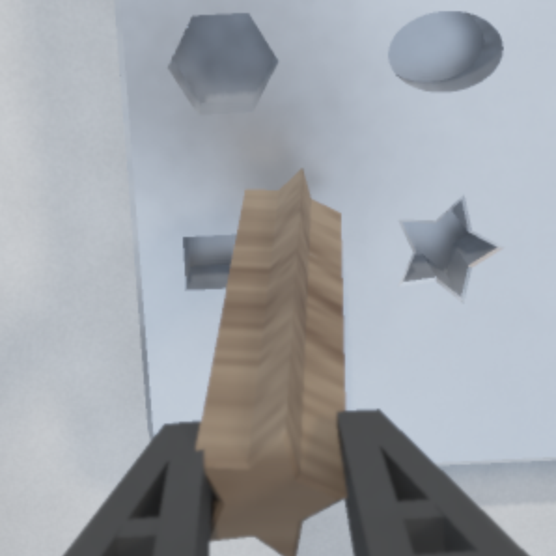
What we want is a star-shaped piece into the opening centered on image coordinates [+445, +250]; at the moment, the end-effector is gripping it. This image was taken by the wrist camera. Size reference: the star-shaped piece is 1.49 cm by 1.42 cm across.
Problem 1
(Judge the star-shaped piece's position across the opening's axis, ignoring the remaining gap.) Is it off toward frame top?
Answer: Yes
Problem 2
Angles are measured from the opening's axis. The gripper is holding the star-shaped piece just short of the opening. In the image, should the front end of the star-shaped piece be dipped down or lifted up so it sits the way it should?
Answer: down
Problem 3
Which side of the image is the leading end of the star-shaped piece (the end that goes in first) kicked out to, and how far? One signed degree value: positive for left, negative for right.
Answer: -3.6°
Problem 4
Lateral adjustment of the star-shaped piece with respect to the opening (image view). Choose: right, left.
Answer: Right
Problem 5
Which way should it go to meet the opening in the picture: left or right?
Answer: Right
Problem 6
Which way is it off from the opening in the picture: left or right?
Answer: Left
